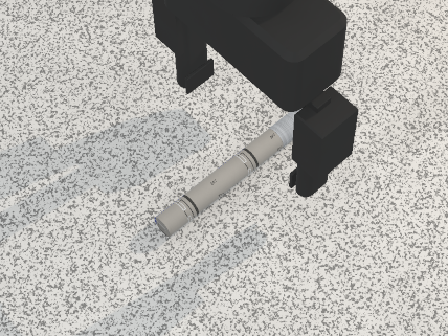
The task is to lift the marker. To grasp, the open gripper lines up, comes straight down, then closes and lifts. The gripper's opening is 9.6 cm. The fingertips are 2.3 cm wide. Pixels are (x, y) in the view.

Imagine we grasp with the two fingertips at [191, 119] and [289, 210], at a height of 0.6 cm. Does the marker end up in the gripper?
Yes.
